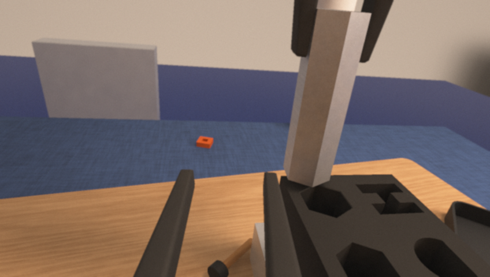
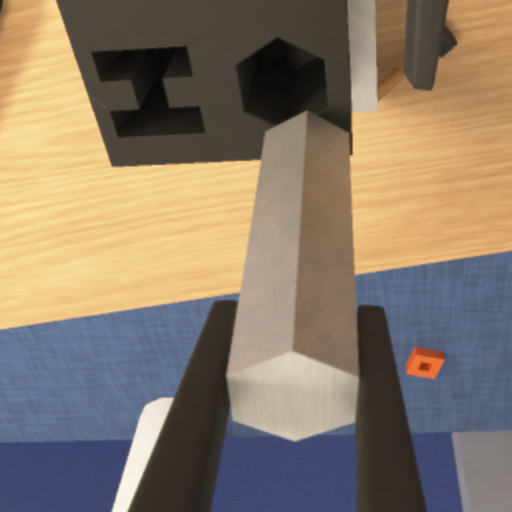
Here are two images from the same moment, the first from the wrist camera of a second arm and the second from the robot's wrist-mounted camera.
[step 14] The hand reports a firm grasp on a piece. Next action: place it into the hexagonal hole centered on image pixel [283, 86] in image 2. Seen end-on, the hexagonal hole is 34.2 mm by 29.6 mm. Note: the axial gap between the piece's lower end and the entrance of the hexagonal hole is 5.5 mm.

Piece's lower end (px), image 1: (305, 173)
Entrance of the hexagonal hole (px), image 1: (325, 199)
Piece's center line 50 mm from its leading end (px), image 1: (319, 107)
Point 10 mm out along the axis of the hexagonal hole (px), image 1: (328, 187)
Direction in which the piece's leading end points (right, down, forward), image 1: [-0.08, 0.89, 0.45]
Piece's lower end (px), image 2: (307, 153)
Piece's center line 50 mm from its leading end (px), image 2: (302, 242)
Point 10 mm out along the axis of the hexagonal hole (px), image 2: (281, 100)
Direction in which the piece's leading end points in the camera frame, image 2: [0.00, -0.65, 0.76]
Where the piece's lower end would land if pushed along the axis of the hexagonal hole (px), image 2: (308, 145)
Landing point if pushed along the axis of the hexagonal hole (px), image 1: (304, 179)

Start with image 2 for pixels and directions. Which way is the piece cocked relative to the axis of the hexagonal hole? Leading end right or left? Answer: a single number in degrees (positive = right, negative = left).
-1

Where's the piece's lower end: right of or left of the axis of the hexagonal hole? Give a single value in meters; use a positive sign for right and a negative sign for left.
0.0112

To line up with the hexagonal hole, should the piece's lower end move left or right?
Left

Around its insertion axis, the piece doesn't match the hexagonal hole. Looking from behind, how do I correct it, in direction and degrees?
Counter-clockwise by 5°

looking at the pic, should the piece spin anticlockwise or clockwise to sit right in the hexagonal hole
anticlockwise

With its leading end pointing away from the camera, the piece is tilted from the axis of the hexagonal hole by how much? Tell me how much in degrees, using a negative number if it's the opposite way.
-1

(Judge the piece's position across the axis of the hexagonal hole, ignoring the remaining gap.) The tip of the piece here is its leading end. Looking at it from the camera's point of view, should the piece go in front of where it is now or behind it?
front

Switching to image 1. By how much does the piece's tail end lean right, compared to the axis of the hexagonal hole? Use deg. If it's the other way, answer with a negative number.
-1

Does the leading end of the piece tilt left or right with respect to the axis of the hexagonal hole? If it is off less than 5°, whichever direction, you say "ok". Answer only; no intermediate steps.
ok
